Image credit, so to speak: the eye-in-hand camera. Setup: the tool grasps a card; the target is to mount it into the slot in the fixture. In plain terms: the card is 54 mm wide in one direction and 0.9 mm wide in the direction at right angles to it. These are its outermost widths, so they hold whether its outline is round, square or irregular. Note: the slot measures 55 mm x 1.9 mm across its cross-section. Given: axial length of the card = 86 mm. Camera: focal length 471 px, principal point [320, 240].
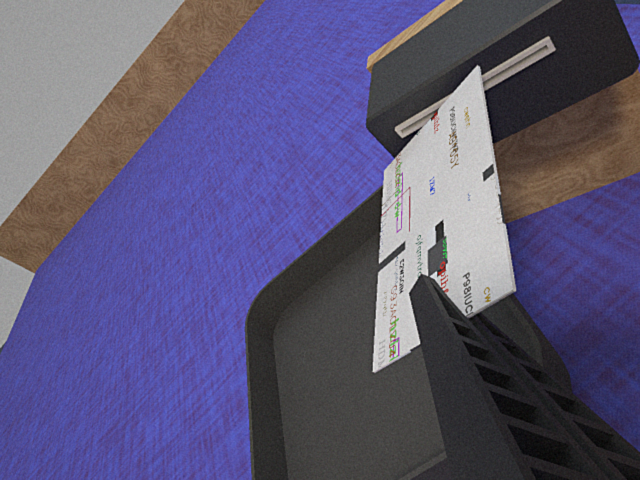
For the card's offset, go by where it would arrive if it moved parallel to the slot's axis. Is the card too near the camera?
No

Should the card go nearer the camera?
Yes

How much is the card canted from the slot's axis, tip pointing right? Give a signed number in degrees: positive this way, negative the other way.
0

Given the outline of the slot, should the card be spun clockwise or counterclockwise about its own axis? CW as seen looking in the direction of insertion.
Clockwise

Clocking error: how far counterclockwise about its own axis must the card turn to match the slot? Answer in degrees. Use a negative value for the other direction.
-20

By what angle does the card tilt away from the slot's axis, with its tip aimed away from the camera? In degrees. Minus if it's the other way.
0

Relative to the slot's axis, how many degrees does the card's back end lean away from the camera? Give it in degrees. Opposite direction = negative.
0

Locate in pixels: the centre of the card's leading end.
[426, 124]

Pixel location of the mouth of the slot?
[467, 93]

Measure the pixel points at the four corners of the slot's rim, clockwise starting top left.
[401, 129], [544, 45], [547, 50], [404, 133]

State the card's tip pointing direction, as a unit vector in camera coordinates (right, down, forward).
[0.12, -0.77, 0.63]

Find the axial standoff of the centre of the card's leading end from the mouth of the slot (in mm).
4.4

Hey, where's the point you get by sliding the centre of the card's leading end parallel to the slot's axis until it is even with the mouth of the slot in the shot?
[426, 116]

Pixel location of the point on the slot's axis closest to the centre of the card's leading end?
[468, 101]

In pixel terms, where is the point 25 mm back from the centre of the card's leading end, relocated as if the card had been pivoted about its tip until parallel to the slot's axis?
[427, 170]
